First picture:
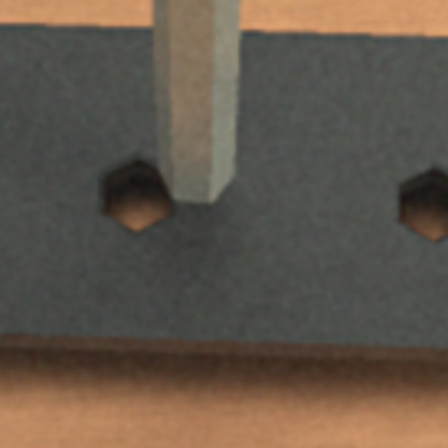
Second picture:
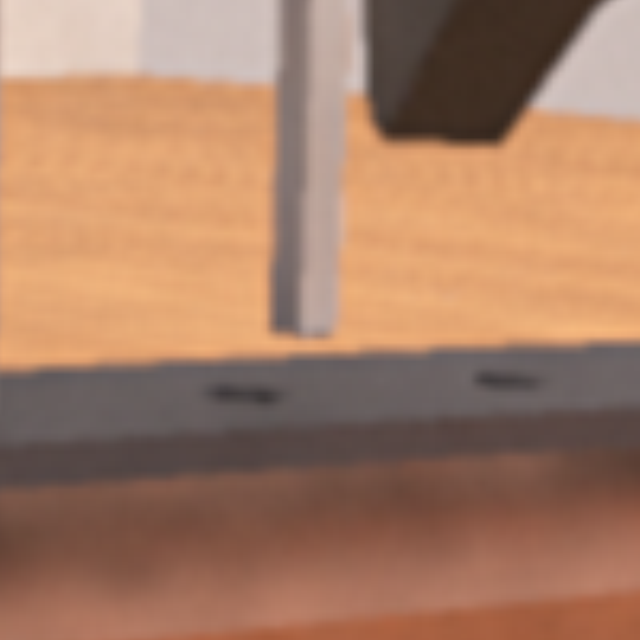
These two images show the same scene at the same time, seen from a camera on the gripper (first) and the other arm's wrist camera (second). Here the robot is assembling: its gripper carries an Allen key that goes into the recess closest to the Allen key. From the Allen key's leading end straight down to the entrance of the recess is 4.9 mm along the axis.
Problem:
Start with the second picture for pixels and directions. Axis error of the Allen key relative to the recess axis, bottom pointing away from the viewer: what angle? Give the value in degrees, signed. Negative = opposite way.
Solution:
0
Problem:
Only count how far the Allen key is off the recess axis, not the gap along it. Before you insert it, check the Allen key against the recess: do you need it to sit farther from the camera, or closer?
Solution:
Closer
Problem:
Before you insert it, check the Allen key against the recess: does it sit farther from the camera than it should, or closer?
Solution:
Farther
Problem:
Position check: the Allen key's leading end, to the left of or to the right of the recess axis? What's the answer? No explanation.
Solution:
Right
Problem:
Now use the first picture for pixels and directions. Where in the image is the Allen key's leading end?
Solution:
(196, 174)
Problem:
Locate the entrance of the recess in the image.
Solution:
(137, 192)
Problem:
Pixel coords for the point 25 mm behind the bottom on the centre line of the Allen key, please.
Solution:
(196, 32)
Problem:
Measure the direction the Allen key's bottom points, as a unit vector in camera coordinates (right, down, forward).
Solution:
[0.00, 0.41, 0.91]
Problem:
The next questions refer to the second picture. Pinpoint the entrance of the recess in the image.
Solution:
(244, 393)
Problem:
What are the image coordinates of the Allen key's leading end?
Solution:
(302, 333)
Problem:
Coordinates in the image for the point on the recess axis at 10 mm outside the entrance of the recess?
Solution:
(248, 274)
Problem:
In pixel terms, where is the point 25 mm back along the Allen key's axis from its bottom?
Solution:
(313, 36)
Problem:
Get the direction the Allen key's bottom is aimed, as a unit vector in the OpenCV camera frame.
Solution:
[-0.01, 0.96, 0.28]
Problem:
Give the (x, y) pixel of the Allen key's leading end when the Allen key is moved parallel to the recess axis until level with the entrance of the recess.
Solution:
(300, 391)
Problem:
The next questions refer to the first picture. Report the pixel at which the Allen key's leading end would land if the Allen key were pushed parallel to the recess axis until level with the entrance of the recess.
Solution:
(196, 197)
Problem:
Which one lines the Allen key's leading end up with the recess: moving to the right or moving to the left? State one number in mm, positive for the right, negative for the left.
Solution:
-5.2
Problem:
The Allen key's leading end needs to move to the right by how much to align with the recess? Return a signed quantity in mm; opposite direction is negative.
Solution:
-5.2
